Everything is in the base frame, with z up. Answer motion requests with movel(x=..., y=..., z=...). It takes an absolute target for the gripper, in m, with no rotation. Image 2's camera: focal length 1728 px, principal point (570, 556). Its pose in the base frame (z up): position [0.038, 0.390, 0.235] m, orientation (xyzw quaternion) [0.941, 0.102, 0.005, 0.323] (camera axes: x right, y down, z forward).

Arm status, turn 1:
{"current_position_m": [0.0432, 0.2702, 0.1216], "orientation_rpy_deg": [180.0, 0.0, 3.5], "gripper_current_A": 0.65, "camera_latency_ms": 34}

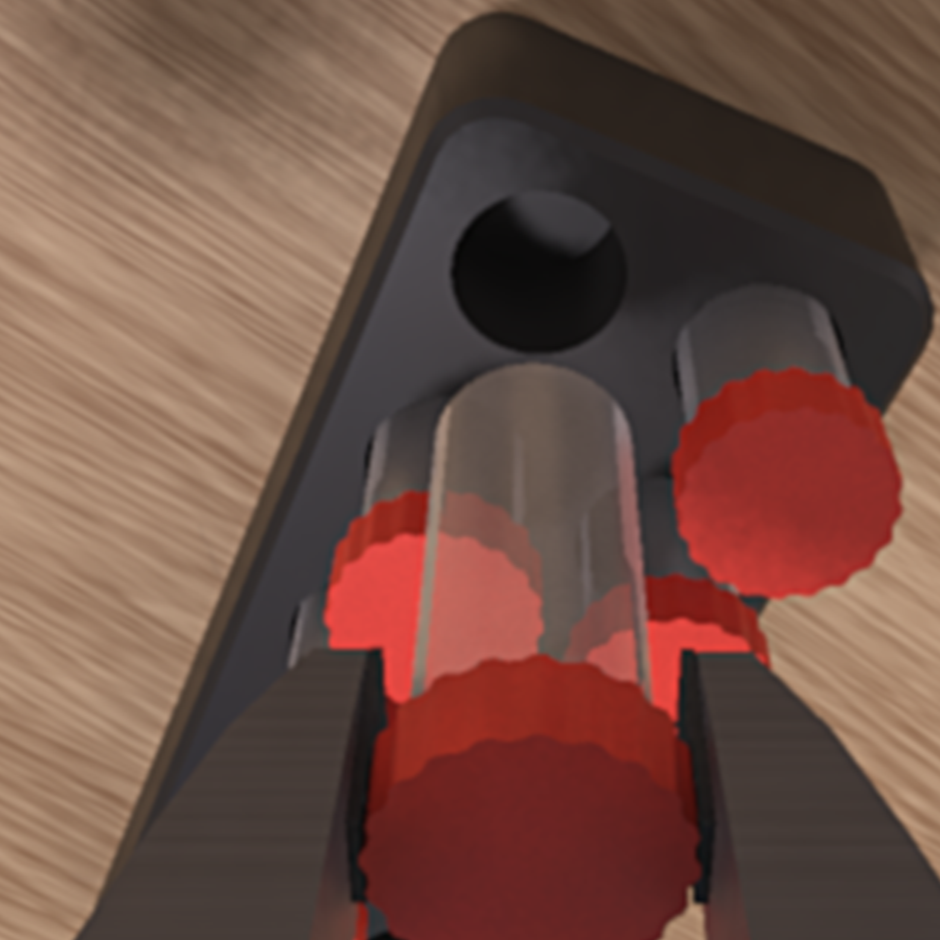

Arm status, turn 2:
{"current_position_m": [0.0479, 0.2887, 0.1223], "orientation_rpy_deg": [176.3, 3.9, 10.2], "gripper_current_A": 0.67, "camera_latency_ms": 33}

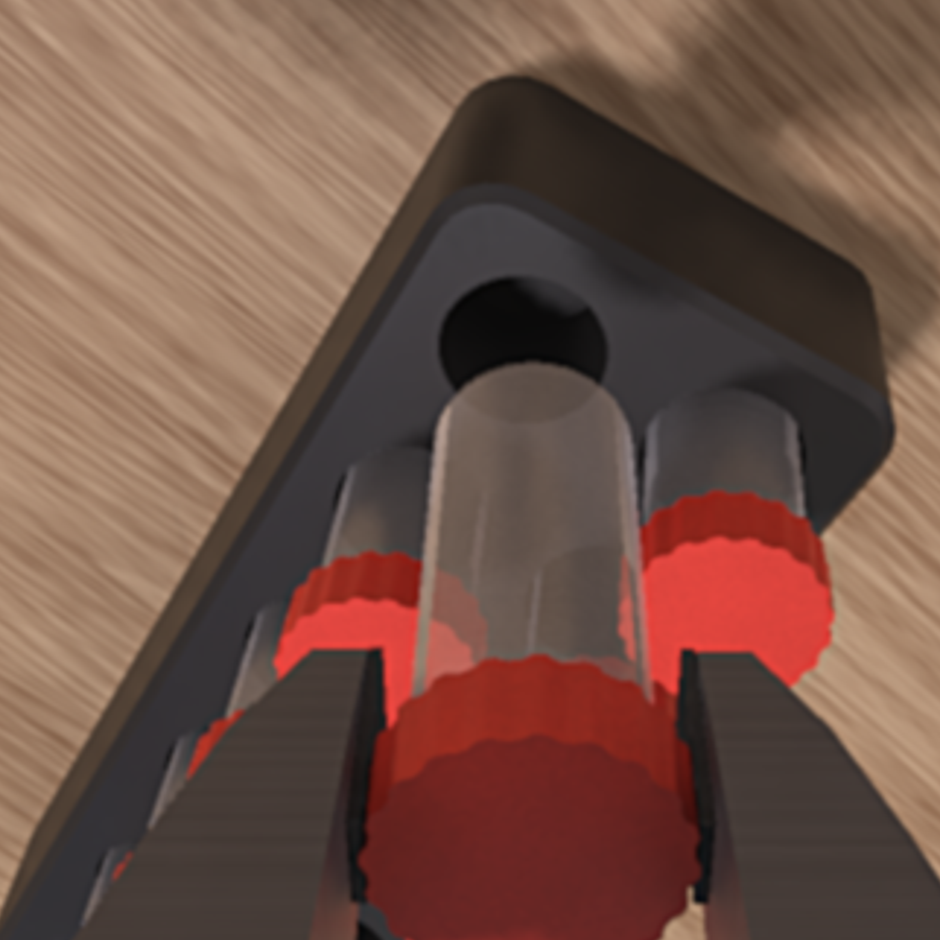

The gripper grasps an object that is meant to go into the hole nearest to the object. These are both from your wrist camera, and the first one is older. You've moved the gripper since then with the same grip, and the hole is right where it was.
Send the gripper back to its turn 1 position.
movel(x=0.0432, y=0.2702, z=0.1216)

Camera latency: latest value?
33 ms
